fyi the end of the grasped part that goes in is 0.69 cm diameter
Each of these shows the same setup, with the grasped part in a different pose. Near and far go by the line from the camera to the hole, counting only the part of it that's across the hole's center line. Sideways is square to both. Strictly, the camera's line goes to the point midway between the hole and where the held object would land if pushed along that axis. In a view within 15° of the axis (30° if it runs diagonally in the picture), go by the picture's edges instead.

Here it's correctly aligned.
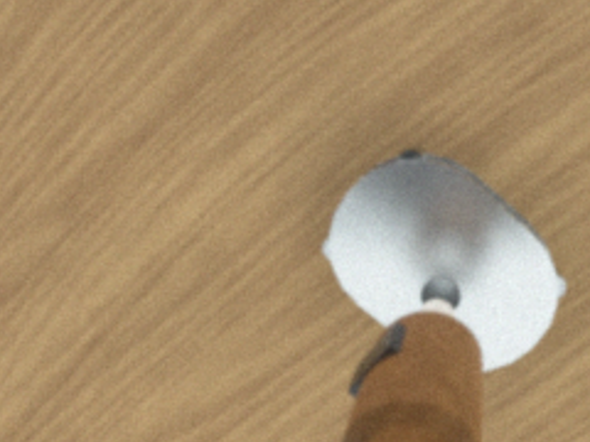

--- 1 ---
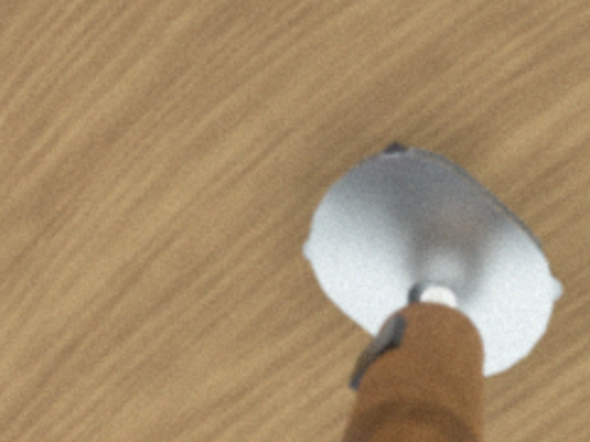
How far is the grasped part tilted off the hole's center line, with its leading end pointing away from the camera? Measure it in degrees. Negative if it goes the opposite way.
-2

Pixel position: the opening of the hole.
(428, 300)

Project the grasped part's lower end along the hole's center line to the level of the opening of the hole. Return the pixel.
(438, 299)

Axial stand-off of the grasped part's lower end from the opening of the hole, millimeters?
1.9 mm

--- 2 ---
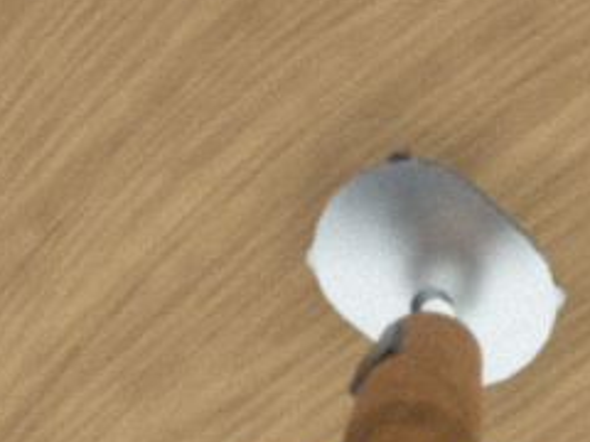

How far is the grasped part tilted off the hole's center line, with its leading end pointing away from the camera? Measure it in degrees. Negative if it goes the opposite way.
0

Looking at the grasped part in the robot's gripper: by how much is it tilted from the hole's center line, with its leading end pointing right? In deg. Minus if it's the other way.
0

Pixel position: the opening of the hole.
(431, 308)

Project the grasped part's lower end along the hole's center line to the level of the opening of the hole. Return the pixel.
(437, 312)

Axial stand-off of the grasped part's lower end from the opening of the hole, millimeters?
1.8 mm

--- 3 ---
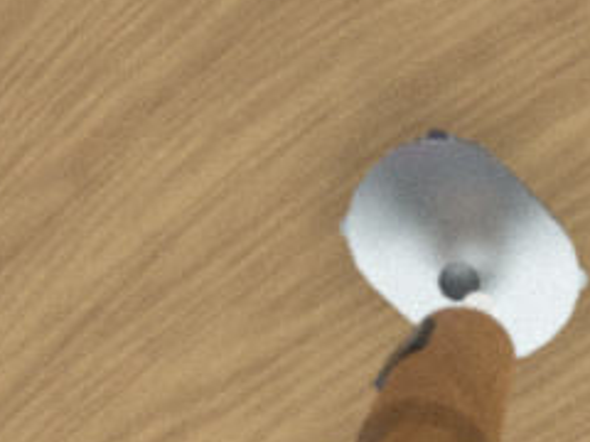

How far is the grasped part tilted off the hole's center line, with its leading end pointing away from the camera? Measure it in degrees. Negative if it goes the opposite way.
-2

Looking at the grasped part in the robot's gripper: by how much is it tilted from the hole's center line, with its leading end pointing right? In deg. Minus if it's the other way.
+6

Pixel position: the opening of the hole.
(458, 282)

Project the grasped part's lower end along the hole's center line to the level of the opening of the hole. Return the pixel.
(479, 294)

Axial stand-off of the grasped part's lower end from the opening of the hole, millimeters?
9.0 mm

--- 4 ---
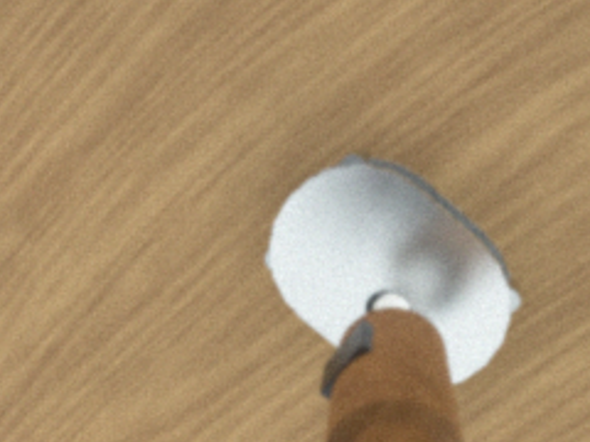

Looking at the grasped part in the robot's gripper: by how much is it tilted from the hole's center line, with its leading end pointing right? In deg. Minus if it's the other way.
-9

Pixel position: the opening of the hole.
(385, 310)

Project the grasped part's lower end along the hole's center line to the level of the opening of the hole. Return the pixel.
(392, 307)

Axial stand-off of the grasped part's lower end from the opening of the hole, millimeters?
1.8 mm

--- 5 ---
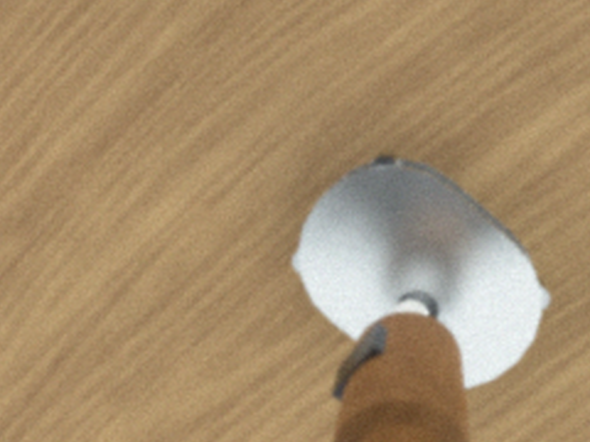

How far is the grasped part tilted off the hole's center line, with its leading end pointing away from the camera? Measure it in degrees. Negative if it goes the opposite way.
+1

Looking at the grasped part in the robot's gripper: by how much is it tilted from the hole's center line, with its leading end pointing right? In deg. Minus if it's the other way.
-2

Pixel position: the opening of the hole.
(417, 311)

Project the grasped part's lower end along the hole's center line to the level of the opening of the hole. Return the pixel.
(411, 313)

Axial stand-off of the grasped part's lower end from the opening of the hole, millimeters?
1.9 mm

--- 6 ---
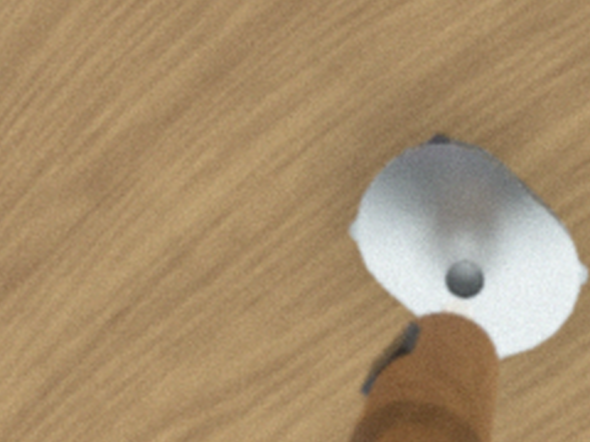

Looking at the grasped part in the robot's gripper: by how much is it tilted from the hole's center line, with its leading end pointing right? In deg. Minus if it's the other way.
+3

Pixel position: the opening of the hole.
(464, 280)

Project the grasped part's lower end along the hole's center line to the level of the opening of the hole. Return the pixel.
(460, 291)

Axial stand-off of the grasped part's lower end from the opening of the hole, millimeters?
15.6 mm
